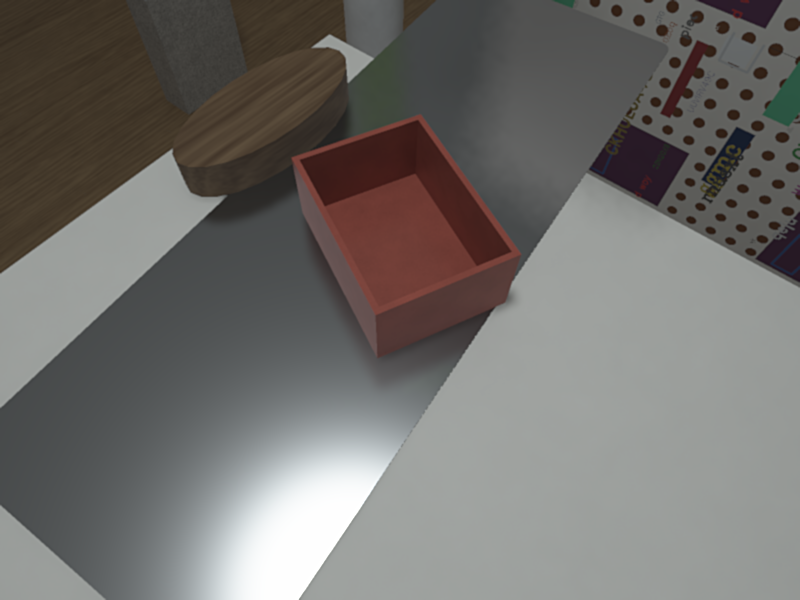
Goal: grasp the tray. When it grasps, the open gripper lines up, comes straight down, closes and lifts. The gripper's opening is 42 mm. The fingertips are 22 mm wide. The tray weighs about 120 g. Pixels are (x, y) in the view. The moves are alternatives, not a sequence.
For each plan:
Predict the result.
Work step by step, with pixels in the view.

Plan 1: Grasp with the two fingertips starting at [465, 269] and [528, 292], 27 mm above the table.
Way in: clear.
The fingers overlap it by 30 mm from their tips.
Width at the pads: 13 mm
Once gripped, the pads press on it about 15° from head-on.
Weight: about 120 g
Center of mass: [399, 237], 73 mm horizontally from the middle of where it's gripped
The pads can hold that.
Answer: It's held firmly, and lifts cleanly.

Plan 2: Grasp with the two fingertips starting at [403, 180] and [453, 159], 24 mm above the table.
Way in: clear.
The fingers overlap it by 32 mm from their tips.
Width at the pads: 4 mm
Once gripped, the pads press on it head-on.
Weight: about 120 g
Center of mass: [399, 237], 63 mm horizontally from the middle of where it's gripped
The pads can hold that.
Answer: It's held firmly, and lifts cleanly.

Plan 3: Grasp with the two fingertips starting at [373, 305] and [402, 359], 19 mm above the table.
Way in: a finger hits the tray at [353, 260].
Answer: A finger hits the tray on the way in.

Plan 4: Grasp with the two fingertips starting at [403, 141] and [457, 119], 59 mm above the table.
Way in: clear.
Between the pads: nothing. They close 2 mm short of it.
Answer: The fingers miss it, and close on air.

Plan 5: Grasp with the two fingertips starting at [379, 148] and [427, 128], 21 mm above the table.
Way in: clear.
Between the pads: nothing. They close 4 mm to the side of it.
Answer: The fingers miss it, and close on air.
